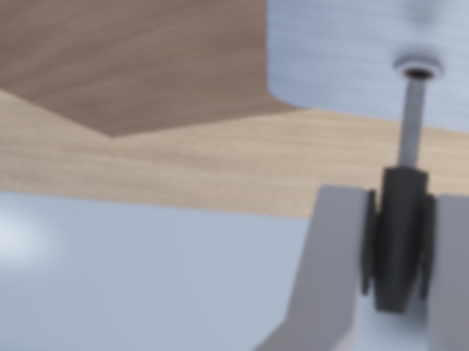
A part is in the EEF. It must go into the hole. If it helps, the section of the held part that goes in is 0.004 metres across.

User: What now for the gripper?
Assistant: Tilt the part's back end 5° to the near side, pivoting on its tip. Move the part 5 mm to the far side. Then slide it straight in.
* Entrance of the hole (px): [418, 74]
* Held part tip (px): [417, 81]
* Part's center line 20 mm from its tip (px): [405, 181]
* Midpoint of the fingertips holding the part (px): [400, 207]
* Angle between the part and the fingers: 30°
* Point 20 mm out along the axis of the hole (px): [410, 166]
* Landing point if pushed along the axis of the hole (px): [418, 62]
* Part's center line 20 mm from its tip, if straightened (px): [407, 180]
